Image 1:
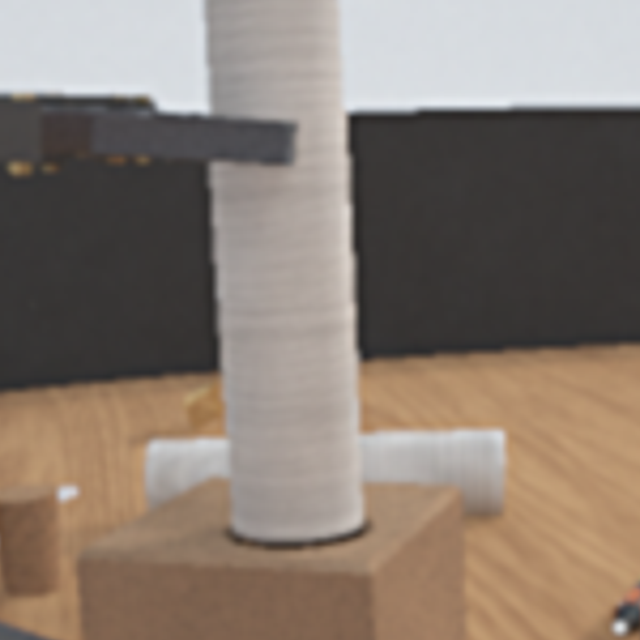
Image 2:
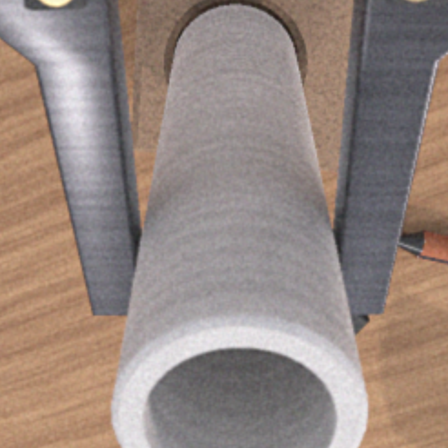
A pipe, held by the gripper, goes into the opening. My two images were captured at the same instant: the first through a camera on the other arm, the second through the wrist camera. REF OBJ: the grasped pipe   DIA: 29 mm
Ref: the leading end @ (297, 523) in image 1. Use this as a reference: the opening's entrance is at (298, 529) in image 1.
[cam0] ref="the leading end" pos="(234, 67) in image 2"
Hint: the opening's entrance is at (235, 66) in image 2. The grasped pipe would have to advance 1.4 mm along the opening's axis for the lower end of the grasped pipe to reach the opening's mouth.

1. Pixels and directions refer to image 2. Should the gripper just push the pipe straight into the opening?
Yes. It's lined up and straight, so guide it straight in.

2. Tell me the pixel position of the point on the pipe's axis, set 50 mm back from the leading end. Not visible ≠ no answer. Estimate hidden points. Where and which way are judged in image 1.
(285, 300)

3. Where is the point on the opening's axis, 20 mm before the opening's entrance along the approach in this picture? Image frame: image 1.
(293, 441)

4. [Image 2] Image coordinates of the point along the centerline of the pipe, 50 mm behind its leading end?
(235, 157)

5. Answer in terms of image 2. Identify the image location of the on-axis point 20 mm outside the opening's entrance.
(235, 96)

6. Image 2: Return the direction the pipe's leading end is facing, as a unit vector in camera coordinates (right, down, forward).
[0.01, -0.56, 0.83]

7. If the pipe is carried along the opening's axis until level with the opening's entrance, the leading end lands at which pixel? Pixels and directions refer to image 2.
(234, 65)

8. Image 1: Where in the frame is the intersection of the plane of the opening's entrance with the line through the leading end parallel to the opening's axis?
(298, 529)
